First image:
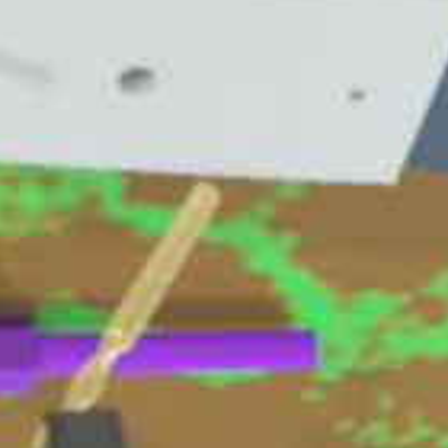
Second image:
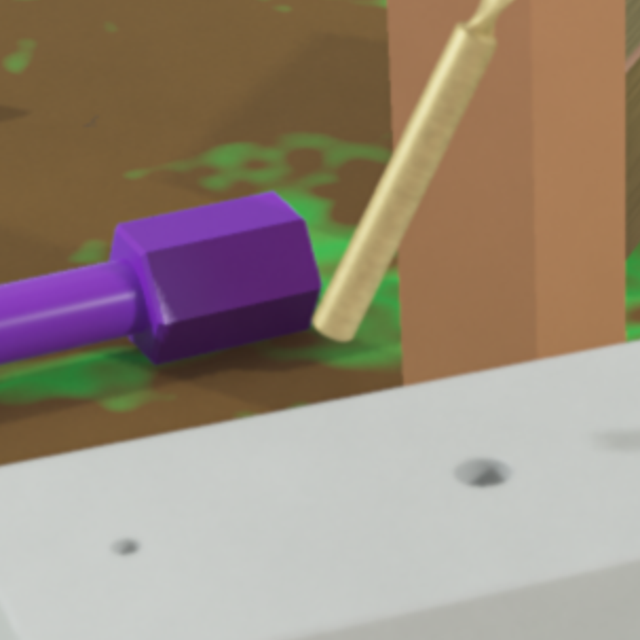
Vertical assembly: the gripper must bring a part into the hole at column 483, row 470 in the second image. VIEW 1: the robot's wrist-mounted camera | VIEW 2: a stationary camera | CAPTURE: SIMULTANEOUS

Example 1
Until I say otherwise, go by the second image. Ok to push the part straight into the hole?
Not yet. Swing the part's rear end 27 degrees to the left and 10 degrees nearer to the camera, pivoting on its leading end. Shift the part 11 mm to the right and 4 mm nearer to the camera. Then guide it straight in.
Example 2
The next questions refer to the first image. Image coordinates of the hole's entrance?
(136, 81)
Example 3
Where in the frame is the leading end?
(207, 192)
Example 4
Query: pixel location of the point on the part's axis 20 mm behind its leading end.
(138, 306)
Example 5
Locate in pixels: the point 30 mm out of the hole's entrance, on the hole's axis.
(158, 281)
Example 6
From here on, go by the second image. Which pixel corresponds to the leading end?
(330, 332)
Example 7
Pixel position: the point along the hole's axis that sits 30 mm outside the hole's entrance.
(472, 107)
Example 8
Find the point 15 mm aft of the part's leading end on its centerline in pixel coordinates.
(416, 158)
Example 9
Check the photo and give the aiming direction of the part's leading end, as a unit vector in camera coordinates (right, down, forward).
[-0.47, 0.84, 0.25]
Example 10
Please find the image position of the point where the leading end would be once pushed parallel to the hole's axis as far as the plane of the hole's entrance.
(337, 450)
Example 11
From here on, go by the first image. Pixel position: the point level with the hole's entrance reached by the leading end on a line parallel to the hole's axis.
(198, 131)
